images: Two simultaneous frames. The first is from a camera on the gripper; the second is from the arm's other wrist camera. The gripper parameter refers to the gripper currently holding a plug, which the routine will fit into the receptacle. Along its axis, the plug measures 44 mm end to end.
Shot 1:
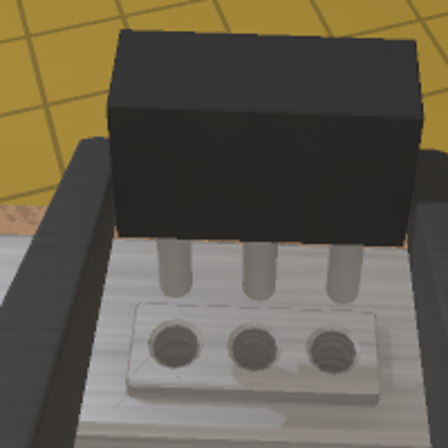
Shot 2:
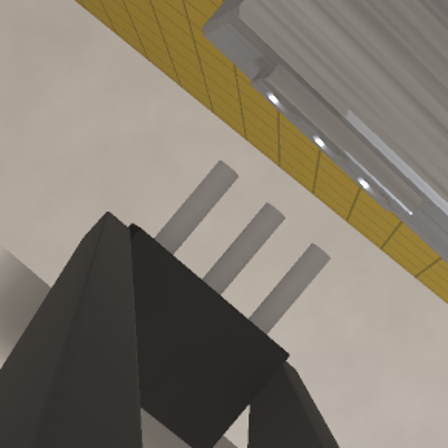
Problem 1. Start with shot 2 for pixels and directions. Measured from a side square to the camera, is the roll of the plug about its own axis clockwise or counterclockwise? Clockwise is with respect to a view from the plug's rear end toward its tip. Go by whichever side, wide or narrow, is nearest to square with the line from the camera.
clockwise
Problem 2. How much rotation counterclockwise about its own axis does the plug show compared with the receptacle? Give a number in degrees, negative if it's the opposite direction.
0
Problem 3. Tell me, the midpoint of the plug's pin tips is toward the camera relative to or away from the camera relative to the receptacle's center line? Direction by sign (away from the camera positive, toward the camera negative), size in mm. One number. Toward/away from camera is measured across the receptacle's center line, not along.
0.0
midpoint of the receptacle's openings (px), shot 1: (254, 346)
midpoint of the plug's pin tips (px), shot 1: (259, 286)
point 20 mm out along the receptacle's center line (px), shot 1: (257, 267)
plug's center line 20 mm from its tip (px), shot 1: (262, 198)
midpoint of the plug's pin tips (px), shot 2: (276, 210)
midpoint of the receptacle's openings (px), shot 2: (329, 149)
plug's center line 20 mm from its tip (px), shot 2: (207, 291)
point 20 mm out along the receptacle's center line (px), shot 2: (261, 230)
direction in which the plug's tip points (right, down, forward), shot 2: [0.64, -0.76, 0.00]
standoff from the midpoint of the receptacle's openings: 15.3 mm
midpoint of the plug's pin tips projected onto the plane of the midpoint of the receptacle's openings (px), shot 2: (328, 148)
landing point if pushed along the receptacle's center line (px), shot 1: (256, 345)
